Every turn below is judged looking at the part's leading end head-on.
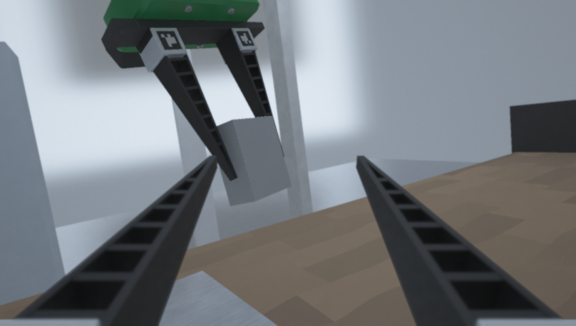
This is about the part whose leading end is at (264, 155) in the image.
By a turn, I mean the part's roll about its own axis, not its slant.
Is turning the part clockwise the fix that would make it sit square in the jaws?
no
